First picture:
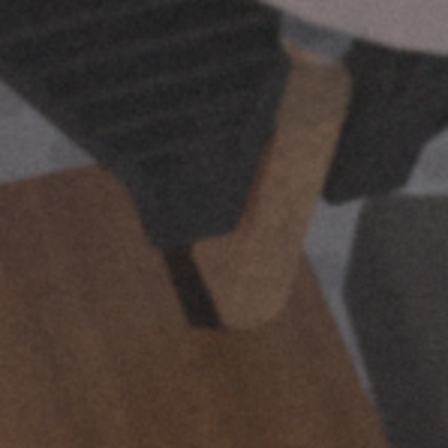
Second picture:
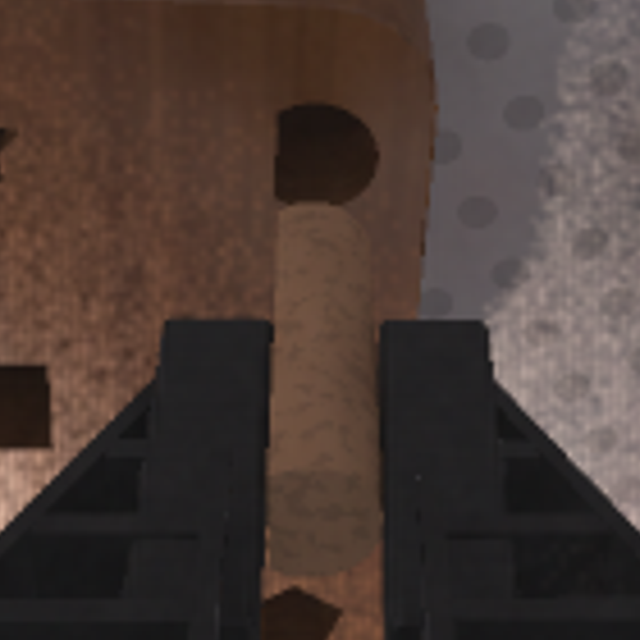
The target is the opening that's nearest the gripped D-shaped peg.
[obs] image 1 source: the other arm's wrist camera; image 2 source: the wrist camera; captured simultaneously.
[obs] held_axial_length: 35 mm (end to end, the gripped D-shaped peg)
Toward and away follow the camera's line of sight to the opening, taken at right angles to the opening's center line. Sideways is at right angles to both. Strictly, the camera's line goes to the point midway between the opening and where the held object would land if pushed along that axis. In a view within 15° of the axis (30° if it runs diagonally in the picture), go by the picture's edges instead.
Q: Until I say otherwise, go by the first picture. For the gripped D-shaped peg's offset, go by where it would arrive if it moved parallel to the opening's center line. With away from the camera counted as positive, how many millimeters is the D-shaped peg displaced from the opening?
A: -4.0 mm

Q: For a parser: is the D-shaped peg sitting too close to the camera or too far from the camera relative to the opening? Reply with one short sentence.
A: It is too close to the camera.

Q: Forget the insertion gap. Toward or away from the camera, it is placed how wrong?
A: Too much toward the camera

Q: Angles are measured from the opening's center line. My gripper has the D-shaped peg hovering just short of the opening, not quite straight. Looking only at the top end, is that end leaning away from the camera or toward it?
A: Away from the camera.

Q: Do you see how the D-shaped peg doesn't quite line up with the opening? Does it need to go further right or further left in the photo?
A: It needs to go further left.
